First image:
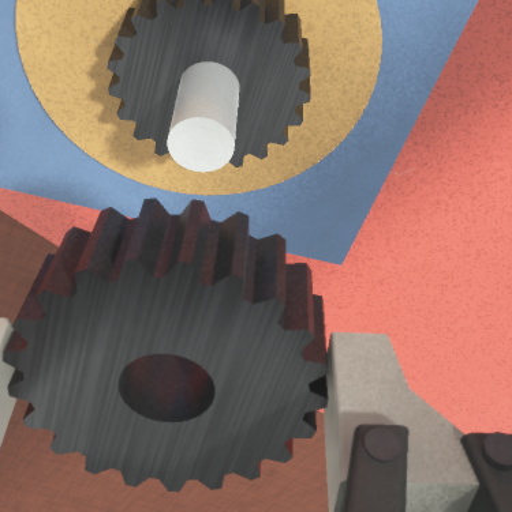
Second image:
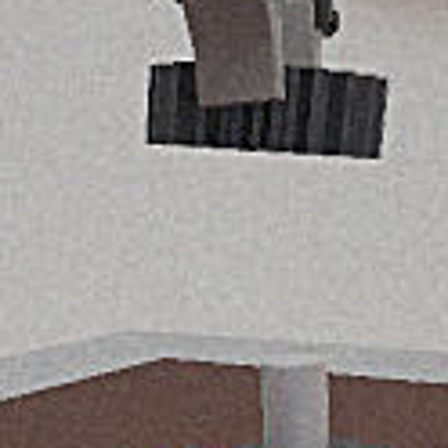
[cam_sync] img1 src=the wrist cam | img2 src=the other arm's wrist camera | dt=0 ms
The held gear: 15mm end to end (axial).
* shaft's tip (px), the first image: (200, 145)
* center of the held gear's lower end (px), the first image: (180, 319)
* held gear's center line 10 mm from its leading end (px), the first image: (171, 364)
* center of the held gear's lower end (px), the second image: (262, 151)
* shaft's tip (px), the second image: (293, 360)
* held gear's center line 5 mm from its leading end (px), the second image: (264, 126)
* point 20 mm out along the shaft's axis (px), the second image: (289, 265)
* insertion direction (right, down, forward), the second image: [0.07, 0.97, 0.23]
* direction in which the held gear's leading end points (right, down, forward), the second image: [-0.06, 0.97, 0.24]
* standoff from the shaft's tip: 43.1 mm
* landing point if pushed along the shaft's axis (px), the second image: (271, 360)
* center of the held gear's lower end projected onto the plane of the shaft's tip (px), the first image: (202, 163)
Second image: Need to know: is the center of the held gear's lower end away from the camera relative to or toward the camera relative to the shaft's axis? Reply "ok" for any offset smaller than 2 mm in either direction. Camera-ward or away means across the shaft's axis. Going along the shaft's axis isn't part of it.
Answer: ok
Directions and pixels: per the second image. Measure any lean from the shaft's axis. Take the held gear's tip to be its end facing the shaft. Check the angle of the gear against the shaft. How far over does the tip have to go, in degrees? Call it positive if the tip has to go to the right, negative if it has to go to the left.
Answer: +7°
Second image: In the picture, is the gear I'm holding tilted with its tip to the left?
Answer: Yes
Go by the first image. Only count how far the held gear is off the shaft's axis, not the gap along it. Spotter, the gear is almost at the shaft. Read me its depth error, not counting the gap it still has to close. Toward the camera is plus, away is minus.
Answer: -4.5 mm
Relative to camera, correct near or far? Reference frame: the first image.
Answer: Near
